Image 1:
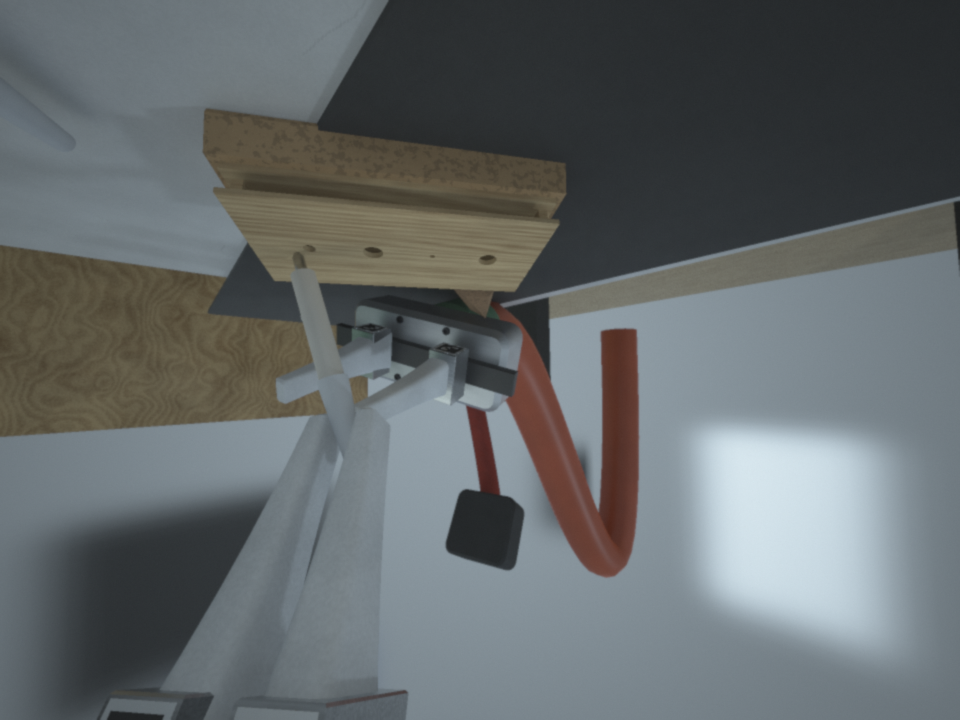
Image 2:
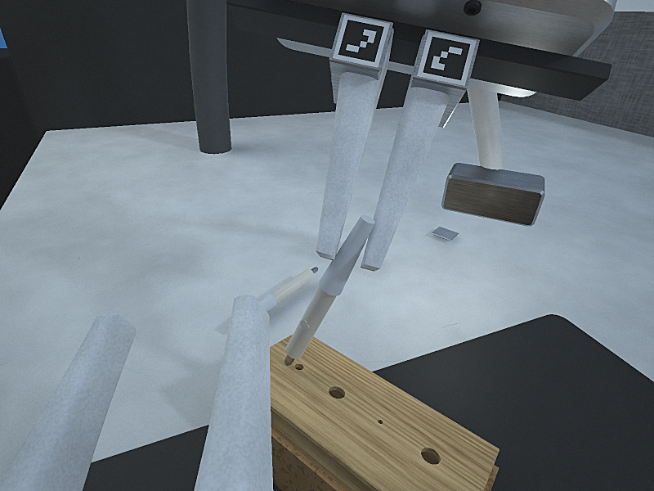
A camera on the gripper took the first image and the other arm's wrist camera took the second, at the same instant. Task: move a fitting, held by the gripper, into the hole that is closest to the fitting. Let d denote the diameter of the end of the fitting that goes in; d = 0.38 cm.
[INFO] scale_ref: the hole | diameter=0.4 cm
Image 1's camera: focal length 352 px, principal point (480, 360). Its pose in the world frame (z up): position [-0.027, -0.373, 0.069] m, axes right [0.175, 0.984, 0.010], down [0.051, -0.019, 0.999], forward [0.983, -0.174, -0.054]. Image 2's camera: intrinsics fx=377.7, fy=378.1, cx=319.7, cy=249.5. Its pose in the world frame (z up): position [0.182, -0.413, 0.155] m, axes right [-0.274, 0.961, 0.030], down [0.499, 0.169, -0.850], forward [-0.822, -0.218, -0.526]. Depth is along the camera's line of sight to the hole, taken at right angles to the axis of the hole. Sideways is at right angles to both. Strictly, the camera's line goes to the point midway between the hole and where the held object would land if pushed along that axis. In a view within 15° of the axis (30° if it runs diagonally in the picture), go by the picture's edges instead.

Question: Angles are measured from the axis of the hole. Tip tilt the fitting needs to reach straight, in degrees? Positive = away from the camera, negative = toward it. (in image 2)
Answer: -10°
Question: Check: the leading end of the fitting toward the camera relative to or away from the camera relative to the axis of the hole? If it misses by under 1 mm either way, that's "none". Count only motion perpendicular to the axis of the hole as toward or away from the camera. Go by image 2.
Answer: none
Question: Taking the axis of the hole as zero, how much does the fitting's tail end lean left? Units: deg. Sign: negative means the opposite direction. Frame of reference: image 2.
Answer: -14
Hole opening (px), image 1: (309, 248)
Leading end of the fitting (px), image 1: (297, 253)
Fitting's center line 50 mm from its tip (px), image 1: (336, 392)
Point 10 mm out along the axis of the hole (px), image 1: (307, 275)
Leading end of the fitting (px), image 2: (287, 363)
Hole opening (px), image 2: (299, 366)
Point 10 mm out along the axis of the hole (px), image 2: (302, 347)
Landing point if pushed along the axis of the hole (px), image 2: (287, 364)
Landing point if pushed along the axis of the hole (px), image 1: (297, 252)
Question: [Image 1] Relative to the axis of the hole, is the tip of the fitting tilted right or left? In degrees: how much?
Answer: Left, 16°
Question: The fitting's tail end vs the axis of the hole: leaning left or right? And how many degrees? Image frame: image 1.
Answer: Right, 16°
